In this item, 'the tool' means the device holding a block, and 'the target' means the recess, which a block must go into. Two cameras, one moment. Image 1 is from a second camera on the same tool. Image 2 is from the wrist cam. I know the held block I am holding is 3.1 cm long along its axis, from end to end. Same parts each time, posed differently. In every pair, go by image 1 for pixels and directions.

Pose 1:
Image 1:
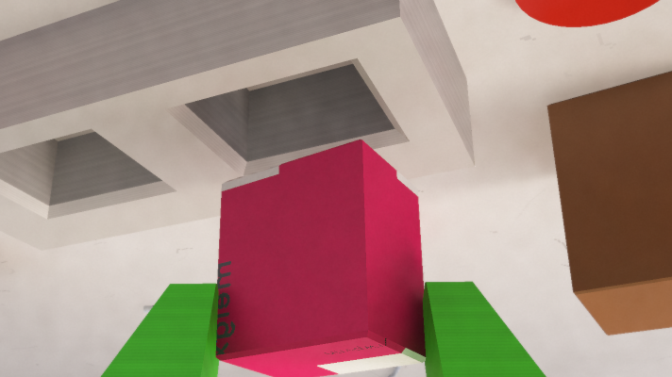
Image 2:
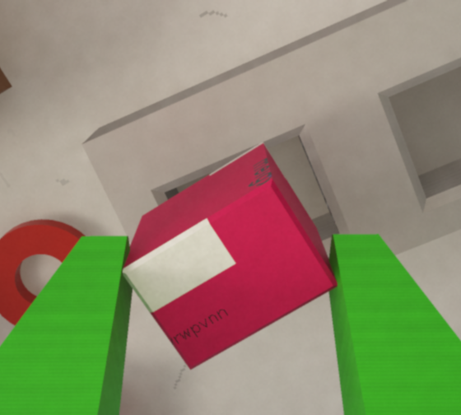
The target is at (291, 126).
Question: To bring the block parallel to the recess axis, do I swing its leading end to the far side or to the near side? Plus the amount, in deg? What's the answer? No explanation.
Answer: 0°

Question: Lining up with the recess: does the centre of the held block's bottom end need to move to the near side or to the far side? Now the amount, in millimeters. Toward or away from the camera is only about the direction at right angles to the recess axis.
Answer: 1.9 mm to the near side
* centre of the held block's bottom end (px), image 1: (320, 182)
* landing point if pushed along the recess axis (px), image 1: (320, 131)

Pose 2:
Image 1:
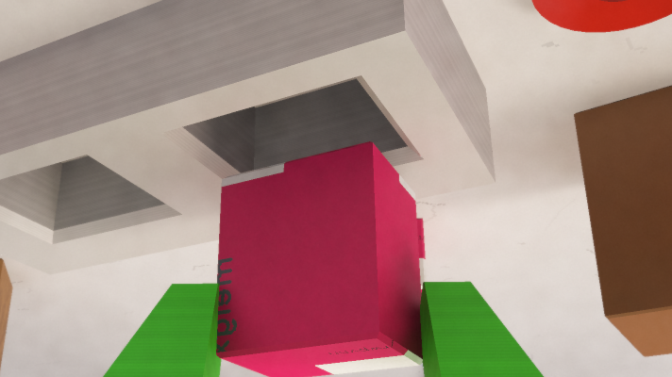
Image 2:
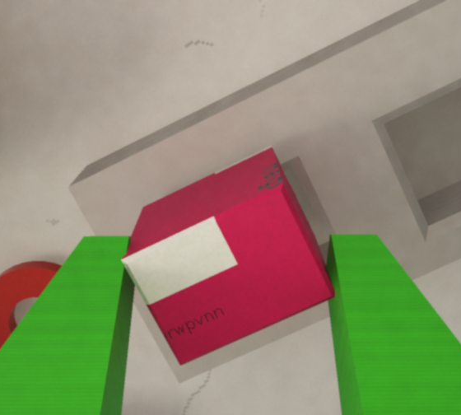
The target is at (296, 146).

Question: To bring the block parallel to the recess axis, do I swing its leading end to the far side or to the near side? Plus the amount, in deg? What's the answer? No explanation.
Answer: 0°

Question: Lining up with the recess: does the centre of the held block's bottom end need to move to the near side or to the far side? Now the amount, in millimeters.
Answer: 7.4 mm to the near side
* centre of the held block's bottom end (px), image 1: (320, 182)
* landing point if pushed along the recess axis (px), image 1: (320, 168)

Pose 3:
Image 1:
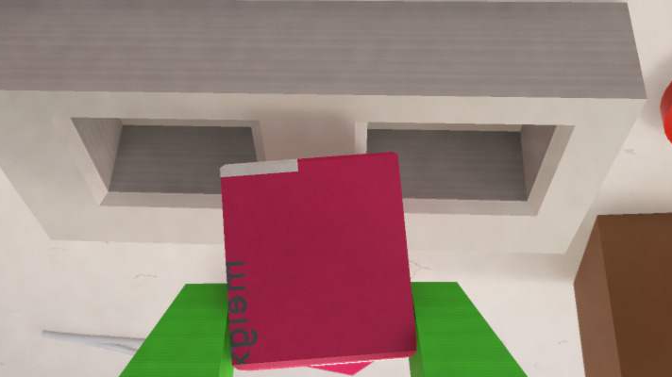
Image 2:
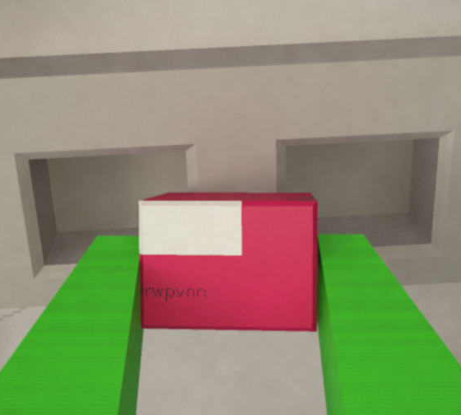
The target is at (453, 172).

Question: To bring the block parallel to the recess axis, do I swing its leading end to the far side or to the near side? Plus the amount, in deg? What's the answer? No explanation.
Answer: 20° to the far side

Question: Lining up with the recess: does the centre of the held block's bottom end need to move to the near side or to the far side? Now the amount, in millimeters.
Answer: 6.5 mm to the far side
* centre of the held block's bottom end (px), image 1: (309, 174)
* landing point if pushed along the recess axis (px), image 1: (310, 150)

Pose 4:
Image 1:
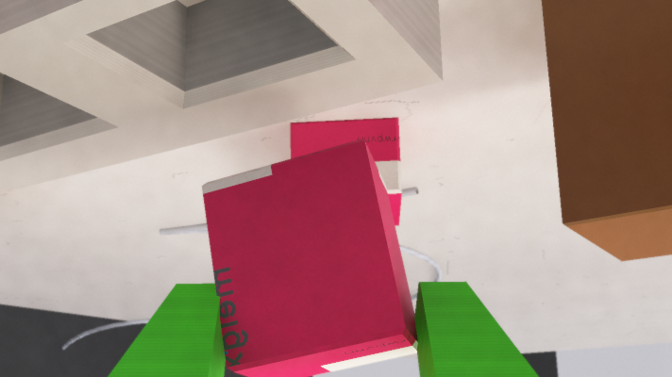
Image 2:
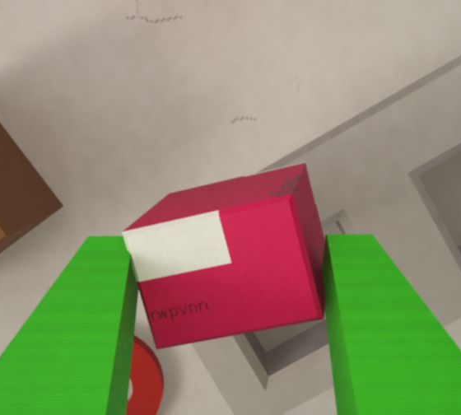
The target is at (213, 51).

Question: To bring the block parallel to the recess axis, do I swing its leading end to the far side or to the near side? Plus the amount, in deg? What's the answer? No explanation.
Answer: 6° to the near side

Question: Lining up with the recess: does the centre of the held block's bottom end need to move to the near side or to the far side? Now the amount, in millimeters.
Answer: 17.6 mm to the near side
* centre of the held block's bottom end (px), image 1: (297, 181)
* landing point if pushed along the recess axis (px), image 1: (297, 103)

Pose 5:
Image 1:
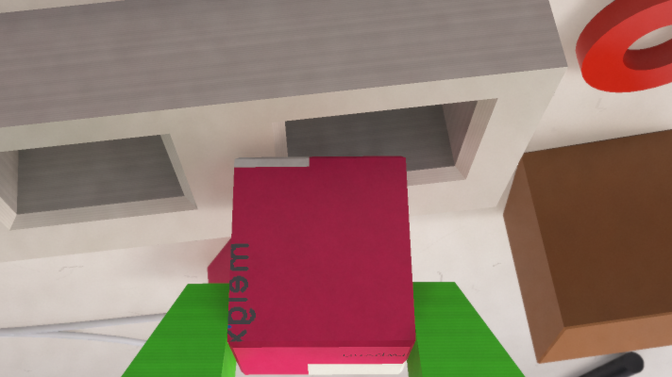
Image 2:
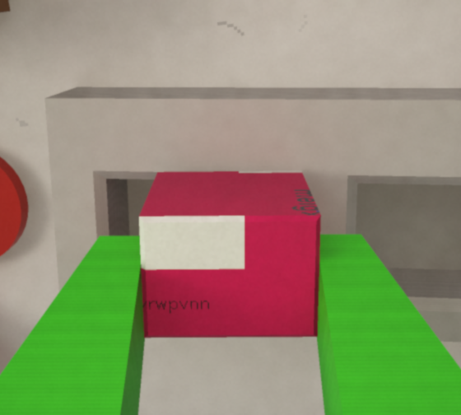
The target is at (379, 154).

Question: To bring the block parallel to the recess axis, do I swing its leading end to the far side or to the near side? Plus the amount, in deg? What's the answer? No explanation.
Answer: 1° to the near side

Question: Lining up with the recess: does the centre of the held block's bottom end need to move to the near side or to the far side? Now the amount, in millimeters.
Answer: 3.4 mm to the near side
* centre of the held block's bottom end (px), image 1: (320, 182)
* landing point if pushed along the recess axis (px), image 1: (318, 173)

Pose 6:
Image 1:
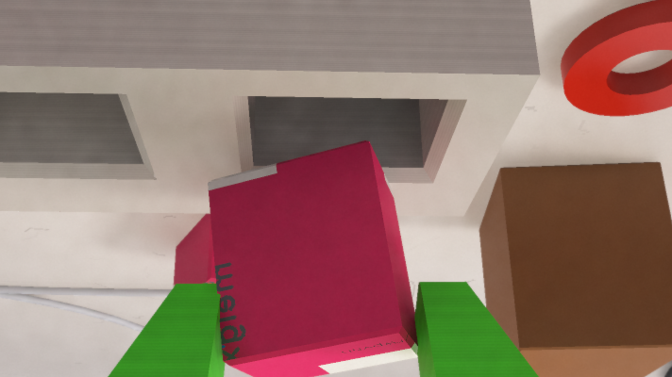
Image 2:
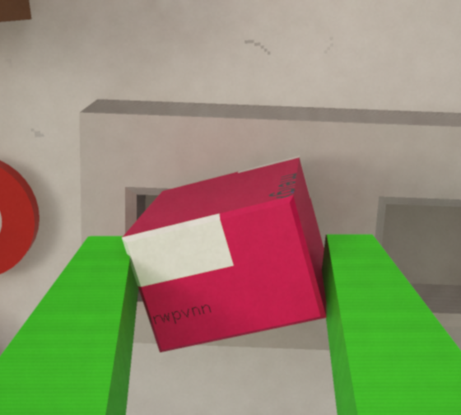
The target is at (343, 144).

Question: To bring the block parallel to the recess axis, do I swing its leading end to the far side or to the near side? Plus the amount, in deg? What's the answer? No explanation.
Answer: 0°

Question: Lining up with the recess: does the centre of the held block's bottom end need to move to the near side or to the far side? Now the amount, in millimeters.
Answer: 7.8 mm to the near side
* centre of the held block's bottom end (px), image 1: (303, 183)
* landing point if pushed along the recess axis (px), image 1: (303, 167)
